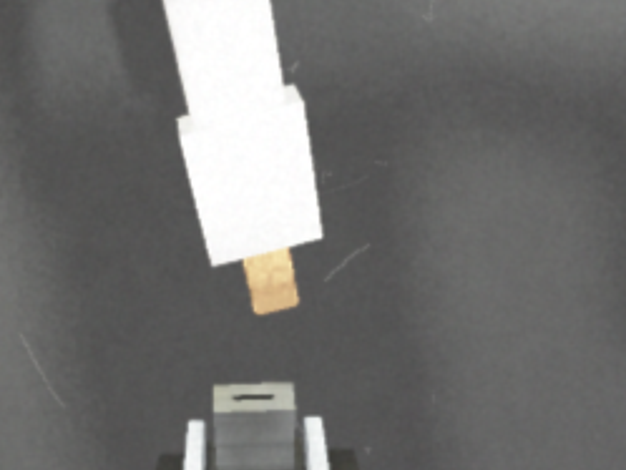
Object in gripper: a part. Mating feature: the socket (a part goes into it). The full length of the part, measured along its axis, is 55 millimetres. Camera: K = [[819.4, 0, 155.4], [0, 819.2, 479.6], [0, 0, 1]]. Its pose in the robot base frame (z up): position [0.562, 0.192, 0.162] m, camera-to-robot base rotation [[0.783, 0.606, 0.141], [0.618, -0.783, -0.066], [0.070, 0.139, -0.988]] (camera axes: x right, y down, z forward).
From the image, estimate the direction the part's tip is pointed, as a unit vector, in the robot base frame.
[0.73, -0.44, -0.53]
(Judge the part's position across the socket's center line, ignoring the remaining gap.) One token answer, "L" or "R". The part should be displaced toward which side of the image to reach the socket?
L
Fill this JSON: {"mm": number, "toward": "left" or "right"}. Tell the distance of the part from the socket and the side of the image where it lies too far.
{"mm": 3, "toward": "right"}
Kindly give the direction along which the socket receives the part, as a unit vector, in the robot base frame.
[0.63, -0.58, -0.53]
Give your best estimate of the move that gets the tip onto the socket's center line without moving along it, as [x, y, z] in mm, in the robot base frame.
[-2.0, -1.7, -0.5]
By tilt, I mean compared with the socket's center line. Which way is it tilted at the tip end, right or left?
right
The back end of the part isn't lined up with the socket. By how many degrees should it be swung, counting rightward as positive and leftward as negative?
+9°
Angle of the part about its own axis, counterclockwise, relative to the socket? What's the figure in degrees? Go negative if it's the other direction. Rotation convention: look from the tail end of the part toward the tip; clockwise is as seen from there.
+6
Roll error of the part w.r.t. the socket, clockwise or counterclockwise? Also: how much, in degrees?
6 degrees counterclockwise
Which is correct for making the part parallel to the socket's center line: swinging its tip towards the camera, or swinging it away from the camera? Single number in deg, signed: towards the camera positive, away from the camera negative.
+3
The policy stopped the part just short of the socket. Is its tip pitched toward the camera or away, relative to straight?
Its tip is pitched away from the camera.
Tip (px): (276, 308)
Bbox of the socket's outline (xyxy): [232, 393, 274, 400]
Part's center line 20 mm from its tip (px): (240, 122)
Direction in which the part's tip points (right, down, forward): [0.26, 0.71, 0.66]
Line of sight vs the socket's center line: 55 degrees
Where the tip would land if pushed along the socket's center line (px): (276, 396)
